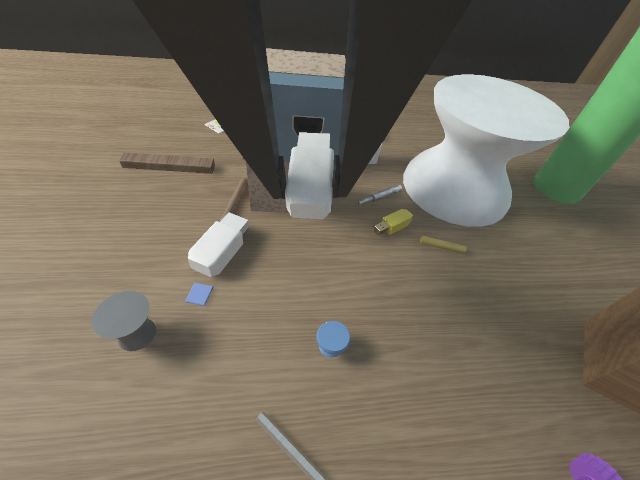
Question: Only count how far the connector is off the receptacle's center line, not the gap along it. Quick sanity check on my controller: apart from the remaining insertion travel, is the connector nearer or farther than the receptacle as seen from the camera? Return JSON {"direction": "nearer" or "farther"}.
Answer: {"direction": "nearer"}
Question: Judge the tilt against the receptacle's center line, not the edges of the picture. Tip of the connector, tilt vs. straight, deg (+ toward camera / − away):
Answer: 9°
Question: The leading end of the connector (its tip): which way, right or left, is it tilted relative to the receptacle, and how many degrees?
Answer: Right, 5°
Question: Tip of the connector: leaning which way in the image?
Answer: Right
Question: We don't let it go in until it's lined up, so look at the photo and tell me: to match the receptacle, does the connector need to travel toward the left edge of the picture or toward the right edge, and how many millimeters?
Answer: Toward the left edge, 4.5 mm
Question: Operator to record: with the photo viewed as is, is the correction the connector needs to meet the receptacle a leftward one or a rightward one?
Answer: Leftward
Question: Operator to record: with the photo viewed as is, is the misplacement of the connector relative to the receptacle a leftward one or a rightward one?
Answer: Rightward
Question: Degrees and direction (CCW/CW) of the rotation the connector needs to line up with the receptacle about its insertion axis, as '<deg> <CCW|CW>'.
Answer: 5 CW
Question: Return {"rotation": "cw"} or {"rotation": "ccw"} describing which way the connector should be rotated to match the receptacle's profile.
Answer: {"rotation": "cw"}
